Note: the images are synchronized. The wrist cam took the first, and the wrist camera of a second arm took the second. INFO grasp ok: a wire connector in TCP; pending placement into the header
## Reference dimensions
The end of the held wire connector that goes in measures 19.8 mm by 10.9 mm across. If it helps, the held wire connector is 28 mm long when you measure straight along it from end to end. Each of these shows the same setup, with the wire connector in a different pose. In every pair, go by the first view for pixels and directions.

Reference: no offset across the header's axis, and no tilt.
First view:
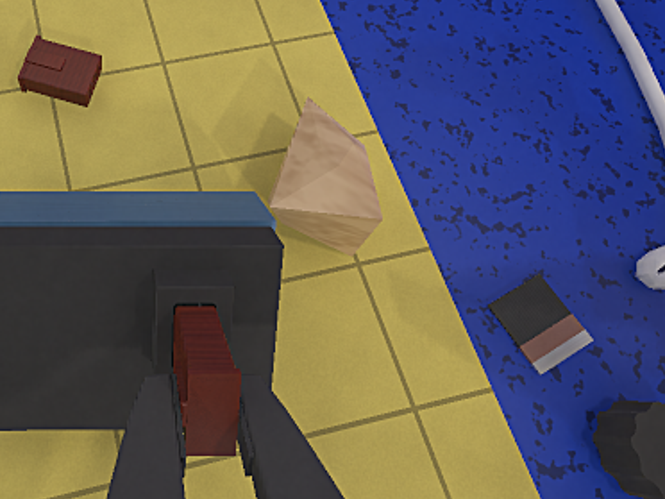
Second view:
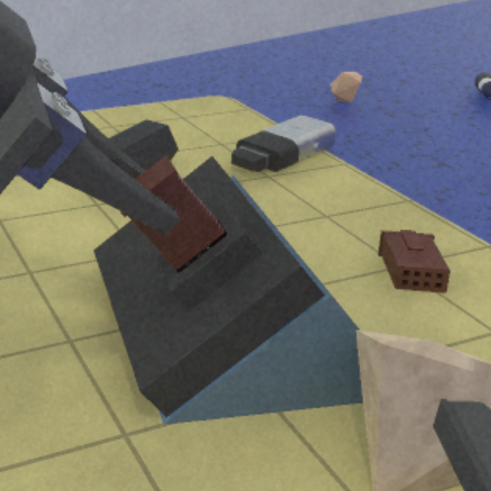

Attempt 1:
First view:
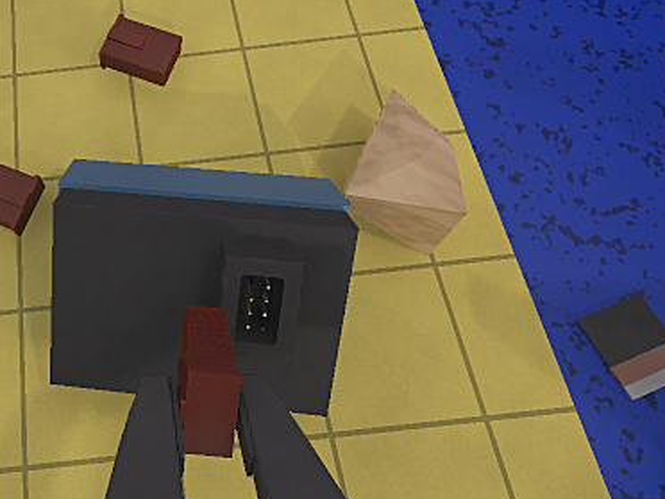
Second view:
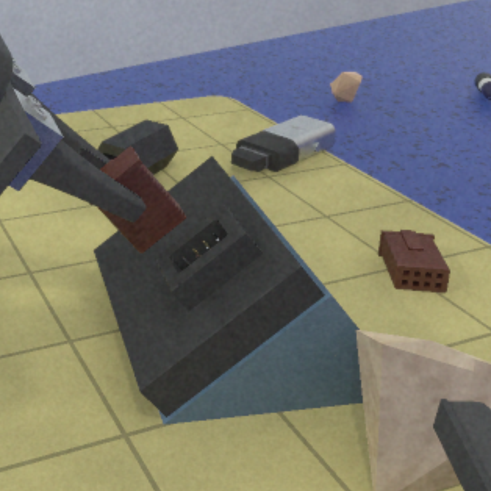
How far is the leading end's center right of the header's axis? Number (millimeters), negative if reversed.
-16.0

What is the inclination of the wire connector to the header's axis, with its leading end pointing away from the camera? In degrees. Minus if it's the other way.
-1
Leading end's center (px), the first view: (201, 339)

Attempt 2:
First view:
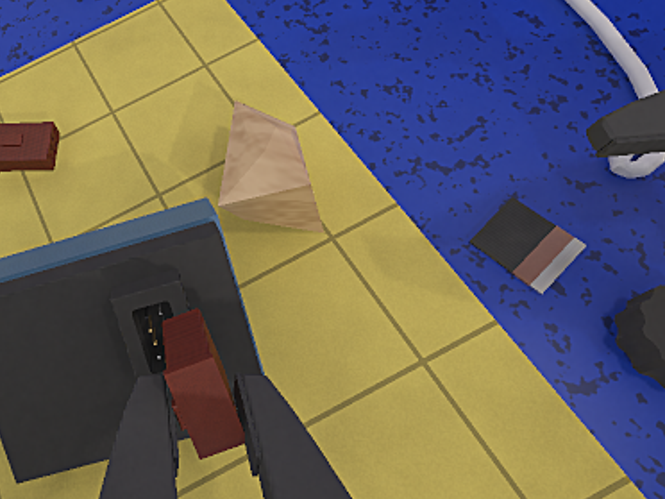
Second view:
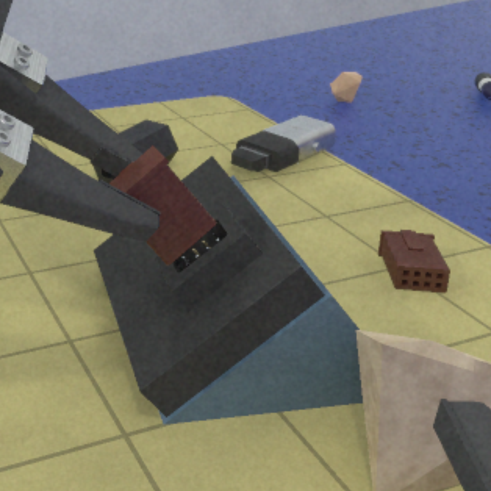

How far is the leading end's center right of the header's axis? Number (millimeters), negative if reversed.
8.8

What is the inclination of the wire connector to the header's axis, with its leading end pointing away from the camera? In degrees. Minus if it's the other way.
0
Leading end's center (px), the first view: (193, 347)
